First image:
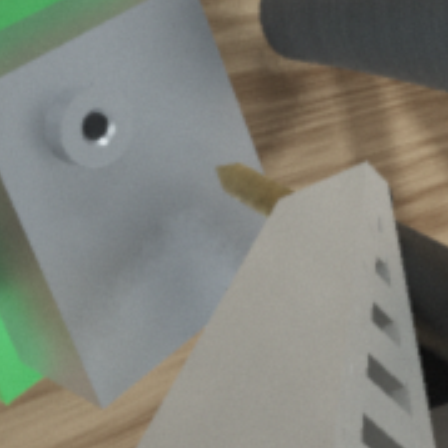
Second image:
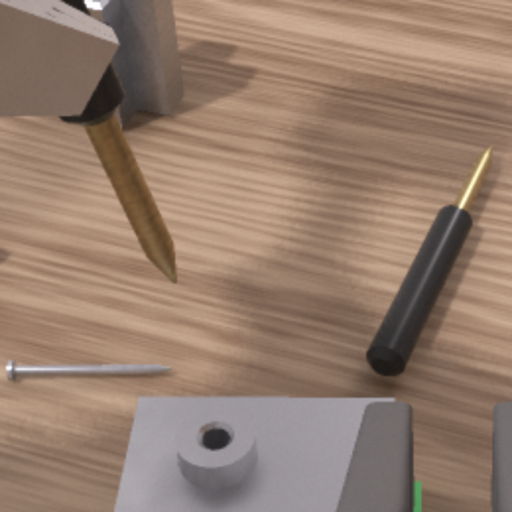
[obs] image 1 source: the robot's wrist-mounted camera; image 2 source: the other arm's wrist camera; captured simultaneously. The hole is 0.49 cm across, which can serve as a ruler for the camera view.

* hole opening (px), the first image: [98, 127]
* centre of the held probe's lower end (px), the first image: [217, 168]
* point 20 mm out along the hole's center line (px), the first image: [162, 139]
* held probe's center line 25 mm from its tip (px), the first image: [295, 213]
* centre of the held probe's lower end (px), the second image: [175, 282]
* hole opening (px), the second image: [215, 435]
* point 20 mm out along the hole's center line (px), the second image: [203, 355]
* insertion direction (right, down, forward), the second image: [-0.04, 0.74, 0.67]
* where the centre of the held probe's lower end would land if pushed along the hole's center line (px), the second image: [199, 440]
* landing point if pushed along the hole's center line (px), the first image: [88, 140]
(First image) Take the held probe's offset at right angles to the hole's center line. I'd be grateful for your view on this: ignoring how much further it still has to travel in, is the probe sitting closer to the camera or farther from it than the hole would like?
closer
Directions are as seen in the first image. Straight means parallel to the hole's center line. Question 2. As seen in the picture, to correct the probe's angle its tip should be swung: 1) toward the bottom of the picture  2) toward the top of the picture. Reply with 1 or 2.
1
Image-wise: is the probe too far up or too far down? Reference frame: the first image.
Too far down
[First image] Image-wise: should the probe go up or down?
Up
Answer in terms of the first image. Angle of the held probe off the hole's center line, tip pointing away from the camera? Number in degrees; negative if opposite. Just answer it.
+11
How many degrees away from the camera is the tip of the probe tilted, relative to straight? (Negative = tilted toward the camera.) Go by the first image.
11°
